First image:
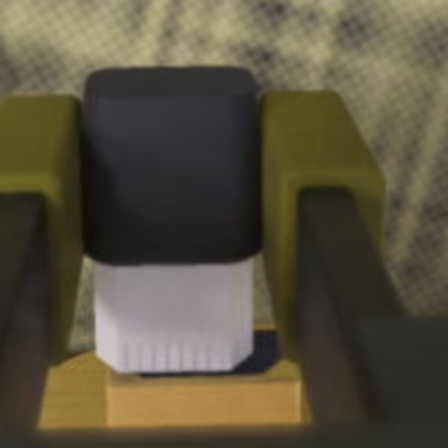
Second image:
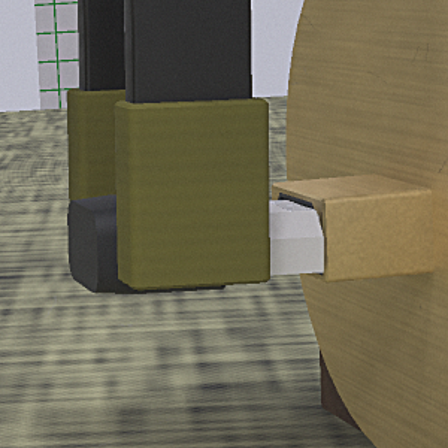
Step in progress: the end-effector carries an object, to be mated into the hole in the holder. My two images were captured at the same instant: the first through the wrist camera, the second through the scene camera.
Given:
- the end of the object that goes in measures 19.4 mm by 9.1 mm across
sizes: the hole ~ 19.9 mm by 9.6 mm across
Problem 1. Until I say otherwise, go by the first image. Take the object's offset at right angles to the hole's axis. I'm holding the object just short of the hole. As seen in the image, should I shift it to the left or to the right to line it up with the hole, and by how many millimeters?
To the right, 3 mm

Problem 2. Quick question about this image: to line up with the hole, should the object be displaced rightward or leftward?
It should be displaced rightward.

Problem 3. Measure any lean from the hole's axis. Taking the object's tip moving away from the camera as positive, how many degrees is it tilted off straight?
2°
